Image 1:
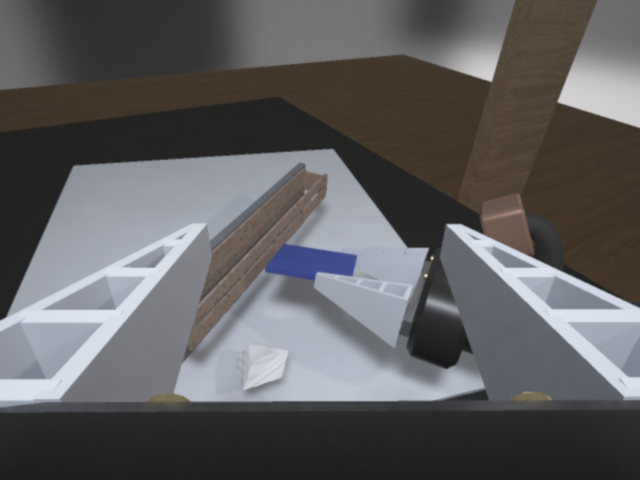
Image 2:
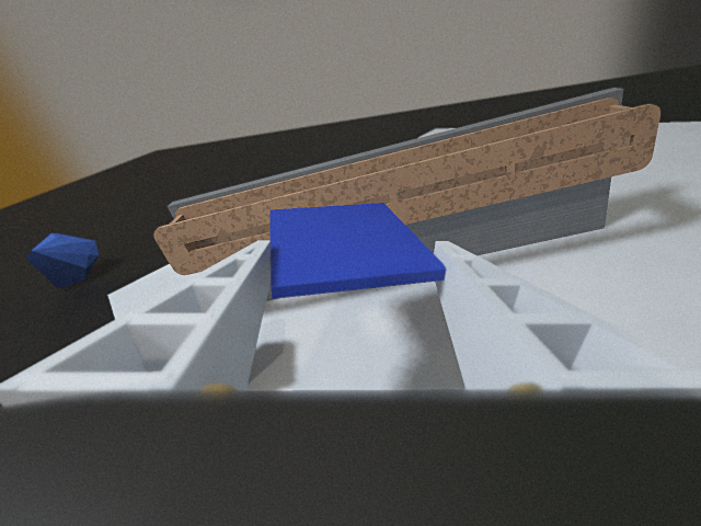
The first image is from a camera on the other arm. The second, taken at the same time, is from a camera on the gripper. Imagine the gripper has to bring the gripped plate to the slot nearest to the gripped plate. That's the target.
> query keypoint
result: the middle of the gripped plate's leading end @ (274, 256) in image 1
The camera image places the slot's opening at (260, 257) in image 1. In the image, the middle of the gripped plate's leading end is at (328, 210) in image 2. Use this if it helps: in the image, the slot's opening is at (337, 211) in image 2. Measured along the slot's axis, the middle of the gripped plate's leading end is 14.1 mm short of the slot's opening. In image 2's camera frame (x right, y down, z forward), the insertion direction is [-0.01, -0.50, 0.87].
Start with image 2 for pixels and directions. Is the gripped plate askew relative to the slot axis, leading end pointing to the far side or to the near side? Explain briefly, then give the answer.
Leading end at (328, 210)
50 mm back along its center line: (354, 264)
If it were straight, that would be at (322, 275)
The difference has a component of 10.8 px to the near side
At about 2.83 px/mm, that's 10.8 / 2.83 = 3.8 mm
Its rear end leans asin(3.8 / 50) = 4° that way, so its leading end points to the far side
So: far side
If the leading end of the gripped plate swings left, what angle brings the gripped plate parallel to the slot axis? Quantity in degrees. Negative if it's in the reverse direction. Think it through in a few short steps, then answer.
Leading end at (328, 210)
50 mm back along its center line: (354, 264)
If it were straight, that would be at (322, 275)
The difference has a component of 31.1 px right
At about 3.36 px/mm, that's 31.1 / 3.36 = 9.3 mm
Its rear end leans asin(9.3 / 50) = 11° that way, so its leading end points left
So: -11
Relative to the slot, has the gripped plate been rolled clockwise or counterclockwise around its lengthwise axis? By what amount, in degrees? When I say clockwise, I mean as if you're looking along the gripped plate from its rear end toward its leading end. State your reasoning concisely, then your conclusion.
Across its leading end, its midline runs from (270, 214) to (383, 206)
Matched to the slot, that would run from (273, 228) to (382, 193)
So it's rolled about 15° clockwise
So: clockwise, 15°
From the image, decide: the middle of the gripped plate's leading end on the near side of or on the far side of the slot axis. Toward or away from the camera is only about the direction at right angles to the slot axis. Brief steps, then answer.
Image 2: leading end at (328, 210), slot at (337, 211)
Image 1: leading end at (274, 256), slot at (260, 257)
Let g be the gap along the axis, d the offset away from image 2's camera, and s the offset to the right in image 2
s ≈ -4.3 mm
In image 2 it looks -0.4 mm out along the axis: 0.39 g + 0.92 d + 0.03 s = -0.4
In image 1 it looks 10.2 mm out along the axis: 0.91 g + 0.17 d + 0.37 s = 10.2
Solving: g = 14.1 mm, d = -6.3 mm
So: near side
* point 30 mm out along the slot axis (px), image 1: (294, 268)
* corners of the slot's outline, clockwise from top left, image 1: (275, 238), (275, 243), (243, 278), (242, 273)
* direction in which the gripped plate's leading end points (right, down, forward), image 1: [-0.98, -0.15, 0.14]
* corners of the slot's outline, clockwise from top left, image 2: (286, 219), (388, 194), (390, 204), (289, 228)
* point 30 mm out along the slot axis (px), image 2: (337, 241)
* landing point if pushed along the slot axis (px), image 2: (329, 198)
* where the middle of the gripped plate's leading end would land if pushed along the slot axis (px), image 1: (258, 251)
